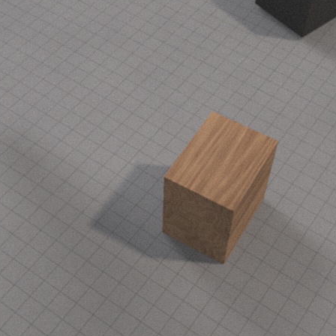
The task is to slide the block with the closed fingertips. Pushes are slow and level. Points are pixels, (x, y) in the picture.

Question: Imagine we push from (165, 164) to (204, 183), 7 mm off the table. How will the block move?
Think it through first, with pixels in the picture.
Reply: In the picture, it goes mostly right.
The center of mass is at (218, 188). Projected to the push's height, it's at (215, 206).
The push's line passes above the center of mass.
Pushing right, above the center of mass, turns it clockwise.
Answer: It slides, and turns clockwise by about 20° (seen from above).
